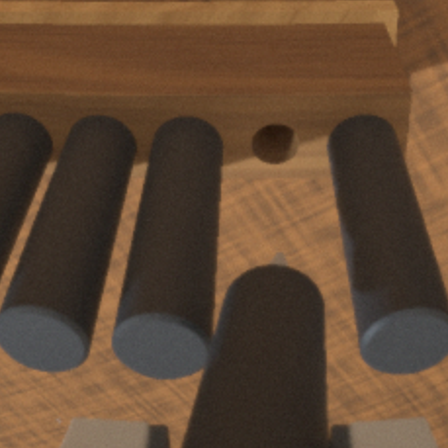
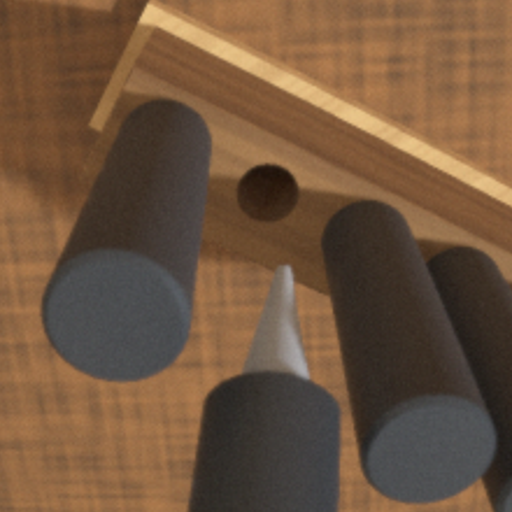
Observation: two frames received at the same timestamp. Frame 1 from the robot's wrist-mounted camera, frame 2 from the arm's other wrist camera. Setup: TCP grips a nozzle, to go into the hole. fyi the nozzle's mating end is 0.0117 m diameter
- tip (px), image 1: (279, 257)
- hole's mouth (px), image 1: (275, 144)
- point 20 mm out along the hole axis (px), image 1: (277, 187)
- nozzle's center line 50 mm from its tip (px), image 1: (266, 364)
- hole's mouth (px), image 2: (267, 193)
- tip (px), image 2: (283, 270)
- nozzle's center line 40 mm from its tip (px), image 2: (265, 484)
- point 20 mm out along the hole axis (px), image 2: (270, 231)
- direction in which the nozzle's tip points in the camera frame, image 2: [0.09, -0.61, 0.79]
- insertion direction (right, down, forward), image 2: [0.00, -0.31, 0.95]
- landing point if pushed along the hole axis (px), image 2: (275, 180)
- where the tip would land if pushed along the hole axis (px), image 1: (274, 154)
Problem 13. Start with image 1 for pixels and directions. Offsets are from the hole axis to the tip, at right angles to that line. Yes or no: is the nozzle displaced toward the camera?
No
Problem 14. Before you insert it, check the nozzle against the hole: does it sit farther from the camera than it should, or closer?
Farther
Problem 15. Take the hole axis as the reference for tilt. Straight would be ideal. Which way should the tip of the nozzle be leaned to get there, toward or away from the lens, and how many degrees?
Toward the lens, 19.9°
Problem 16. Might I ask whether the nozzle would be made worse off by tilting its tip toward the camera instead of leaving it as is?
No
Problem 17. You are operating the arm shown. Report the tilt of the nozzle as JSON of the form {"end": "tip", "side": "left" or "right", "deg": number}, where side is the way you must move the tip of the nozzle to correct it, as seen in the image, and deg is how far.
{"end": "tip", "side": "left", "deg": 3.4}
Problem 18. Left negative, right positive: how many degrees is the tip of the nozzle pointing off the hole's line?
3.4°
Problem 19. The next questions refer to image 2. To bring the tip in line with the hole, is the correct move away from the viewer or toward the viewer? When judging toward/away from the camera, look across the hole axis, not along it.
away
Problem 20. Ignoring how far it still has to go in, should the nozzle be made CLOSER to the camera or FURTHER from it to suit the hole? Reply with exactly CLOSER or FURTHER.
FURTHER
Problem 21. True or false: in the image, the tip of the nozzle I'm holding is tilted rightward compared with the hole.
True
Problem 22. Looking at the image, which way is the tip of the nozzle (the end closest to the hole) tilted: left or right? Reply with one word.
right
